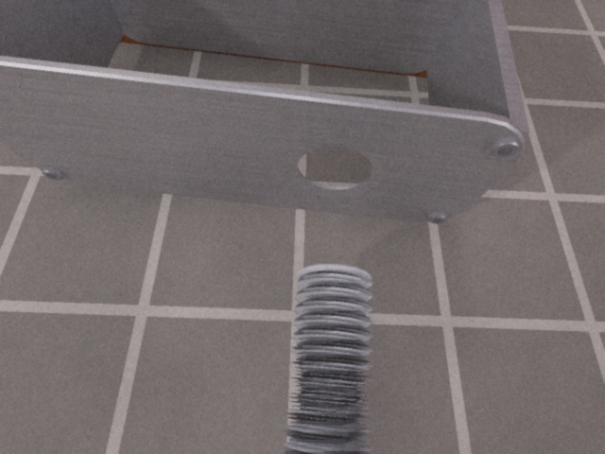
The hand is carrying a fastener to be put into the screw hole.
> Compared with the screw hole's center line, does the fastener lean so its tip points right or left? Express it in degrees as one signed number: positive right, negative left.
-1

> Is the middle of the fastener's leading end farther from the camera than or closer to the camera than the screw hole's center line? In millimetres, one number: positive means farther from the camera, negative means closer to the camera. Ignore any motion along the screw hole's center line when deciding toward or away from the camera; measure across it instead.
7.5

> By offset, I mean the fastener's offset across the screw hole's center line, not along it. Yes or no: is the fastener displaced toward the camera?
No

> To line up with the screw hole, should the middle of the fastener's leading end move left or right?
Left

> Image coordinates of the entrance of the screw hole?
(334, 173)

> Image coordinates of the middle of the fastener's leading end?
(334, 275)

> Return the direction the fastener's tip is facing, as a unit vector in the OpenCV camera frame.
[0.08, -0.90, 0.43]

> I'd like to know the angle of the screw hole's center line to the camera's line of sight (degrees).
57°

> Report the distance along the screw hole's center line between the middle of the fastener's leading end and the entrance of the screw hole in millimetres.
20.3 mm

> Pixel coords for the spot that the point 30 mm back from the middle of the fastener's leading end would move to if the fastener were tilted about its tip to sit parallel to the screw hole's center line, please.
(323, 442)

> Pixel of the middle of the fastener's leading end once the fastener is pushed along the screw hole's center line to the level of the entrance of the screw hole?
(339, 191)
